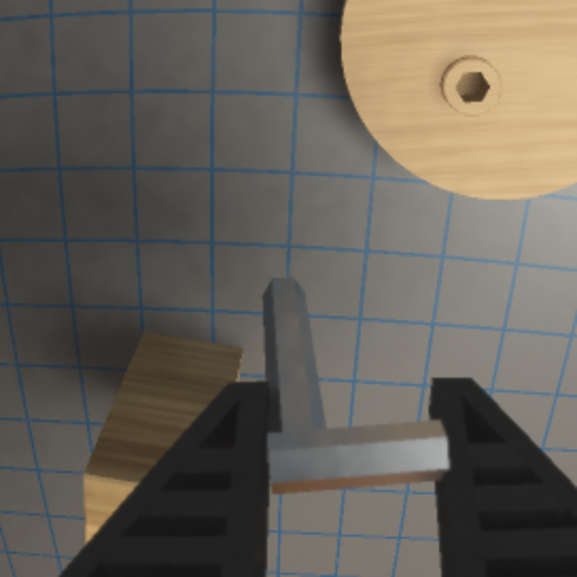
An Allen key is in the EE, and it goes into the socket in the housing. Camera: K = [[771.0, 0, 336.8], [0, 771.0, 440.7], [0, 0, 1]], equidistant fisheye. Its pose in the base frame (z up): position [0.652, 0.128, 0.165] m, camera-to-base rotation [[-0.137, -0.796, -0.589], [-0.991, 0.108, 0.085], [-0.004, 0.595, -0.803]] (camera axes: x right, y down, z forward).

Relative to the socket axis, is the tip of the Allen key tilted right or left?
Left
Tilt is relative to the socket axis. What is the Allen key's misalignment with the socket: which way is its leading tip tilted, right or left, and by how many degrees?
Left, 6 degrees
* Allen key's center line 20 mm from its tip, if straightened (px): (273, 362)
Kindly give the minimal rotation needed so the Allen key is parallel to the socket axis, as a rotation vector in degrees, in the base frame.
[-6, -1, 0]
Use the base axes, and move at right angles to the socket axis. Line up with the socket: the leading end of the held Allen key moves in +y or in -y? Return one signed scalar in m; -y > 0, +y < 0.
0.036
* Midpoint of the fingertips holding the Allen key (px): (350, 395)
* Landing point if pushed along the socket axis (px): (297, 201)
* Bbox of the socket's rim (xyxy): [455, 72, 489, 102]
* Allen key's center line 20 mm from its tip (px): (289, 358)
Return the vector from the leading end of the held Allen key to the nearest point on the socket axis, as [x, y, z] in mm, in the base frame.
[19.0, -36.0, 0.0]
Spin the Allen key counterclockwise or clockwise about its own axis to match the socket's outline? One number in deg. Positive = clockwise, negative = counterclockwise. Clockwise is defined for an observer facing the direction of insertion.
-4
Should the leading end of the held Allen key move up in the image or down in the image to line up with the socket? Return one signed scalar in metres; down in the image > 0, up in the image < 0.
-0.024
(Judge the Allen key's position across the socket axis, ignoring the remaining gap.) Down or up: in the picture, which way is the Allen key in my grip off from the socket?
down
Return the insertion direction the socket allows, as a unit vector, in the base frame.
[0.00, 0.00, -1.00]
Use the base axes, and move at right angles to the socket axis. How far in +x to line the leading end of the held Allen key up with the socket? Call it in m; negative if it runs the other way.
0.019
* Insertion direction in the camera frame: [0.00, -0.60, 0.80]
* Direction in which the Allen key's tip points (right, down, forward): [-0.10, -0.57, 0.81]
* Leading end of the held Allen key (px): (283, 293)
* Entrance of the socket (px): (472, 87)
